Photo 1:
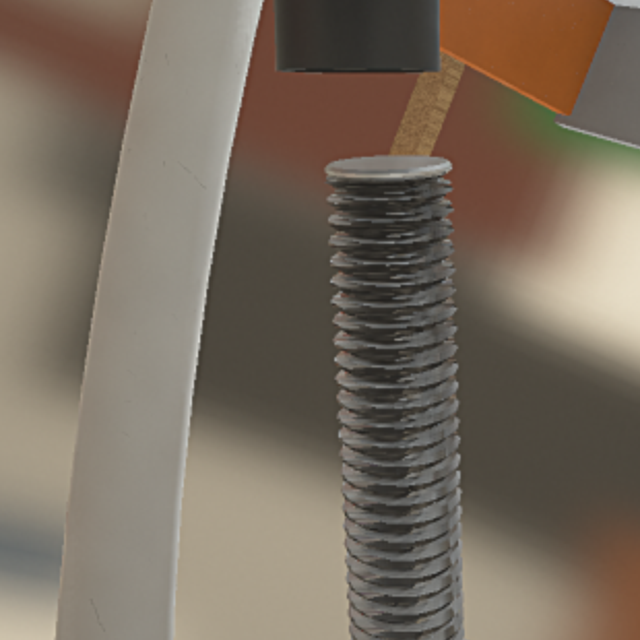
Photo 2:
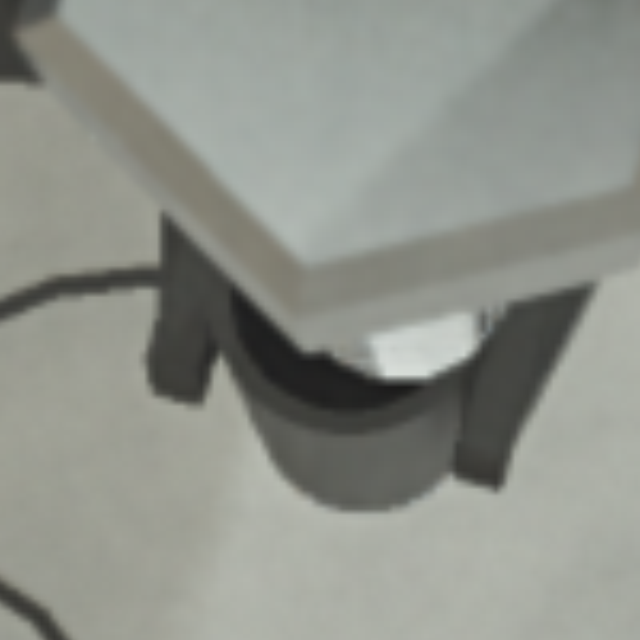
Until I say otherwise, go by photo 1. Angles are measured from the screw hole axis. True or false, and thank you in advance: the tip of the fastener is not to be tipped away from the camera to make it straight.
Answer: False
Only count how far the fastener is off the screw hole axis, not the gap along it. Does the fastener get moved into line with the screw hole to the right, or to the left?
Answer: left
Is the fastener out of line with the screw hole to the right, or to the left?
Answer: right
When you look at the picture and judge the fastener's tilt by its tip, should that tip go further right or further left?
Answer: The tip should go further right.
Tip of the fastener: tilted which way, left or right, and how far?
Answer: 1.6° to the left
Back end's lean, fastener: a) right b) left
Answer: a
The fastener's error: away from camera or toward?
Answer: Toward the camera.
